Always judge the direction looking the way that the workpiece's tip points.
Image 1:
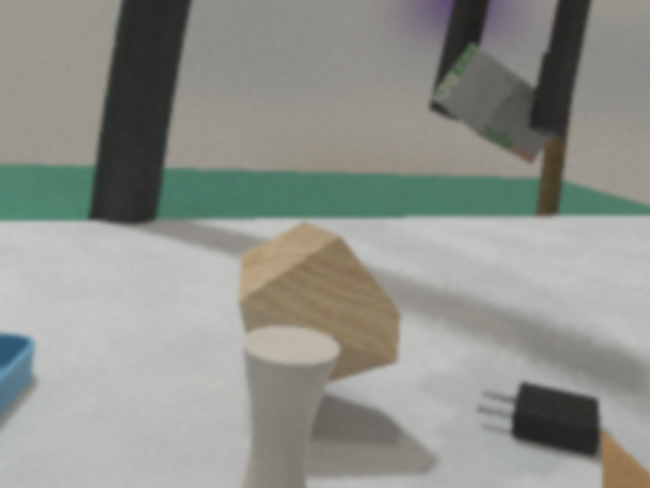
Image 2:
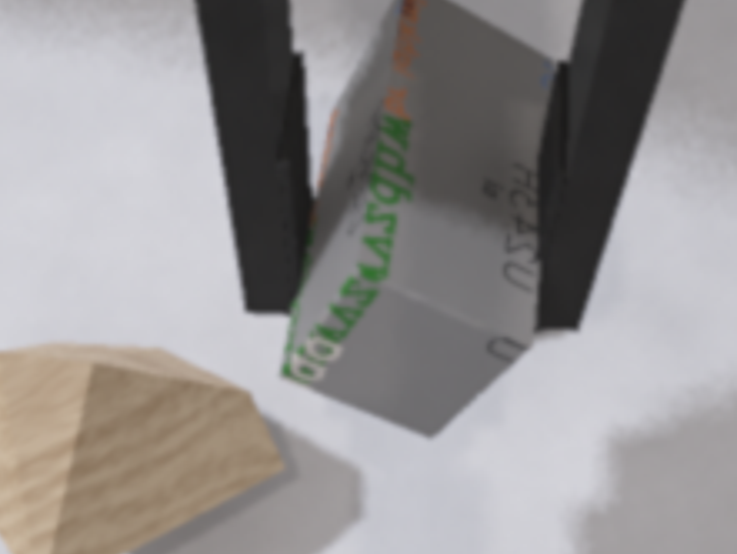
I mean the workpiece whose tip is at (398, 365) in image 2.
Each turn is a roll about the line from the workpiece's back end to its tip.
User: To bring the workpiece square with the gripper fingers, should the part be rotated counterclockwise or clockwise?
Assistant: Clockwise
